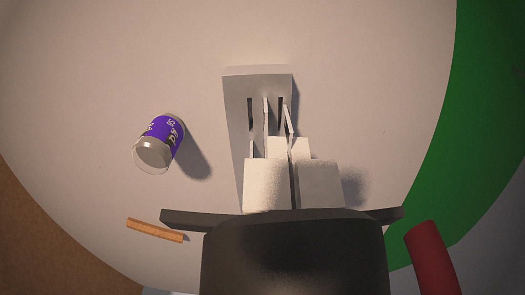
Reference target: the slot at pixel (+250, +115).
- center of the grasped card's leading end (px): [282, 121]
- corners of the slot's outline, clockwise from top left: [247, 97], [251, 97], [253, 131], [249, 131]
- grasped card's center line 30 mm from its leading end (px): [288, 149]
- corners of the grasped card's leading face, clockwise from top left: [282, 104], [286, 104], [282, 136], [279, 136]
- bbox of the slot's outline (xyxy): [247, 97, 253, 131]
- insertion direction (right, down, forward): [0.00, -0.60, 0.80]
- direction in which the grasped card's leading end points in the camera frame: [0.00, -0.60, 0.80]
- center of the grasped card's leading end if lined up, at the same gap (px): [250, 116]
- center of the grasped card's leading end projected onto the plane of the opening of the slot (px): [282, 120]
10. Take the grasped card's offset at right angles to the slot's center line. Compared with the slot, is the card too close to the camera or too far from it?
Too far
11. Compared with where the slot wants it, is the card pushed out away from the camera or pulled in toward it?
Pushed out
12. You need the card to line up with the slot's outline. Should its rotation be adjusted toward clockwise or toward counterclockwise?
It should be adjusted toward counterclockwise.
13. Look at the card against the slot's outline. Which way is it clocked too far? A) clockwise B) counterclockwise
A
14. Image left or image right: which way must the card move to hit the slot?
Image left
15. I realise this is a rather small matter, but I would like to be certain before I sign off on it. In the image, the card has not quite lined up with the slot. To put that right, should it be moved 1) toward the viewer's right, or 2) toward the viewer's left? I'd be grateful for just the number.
2
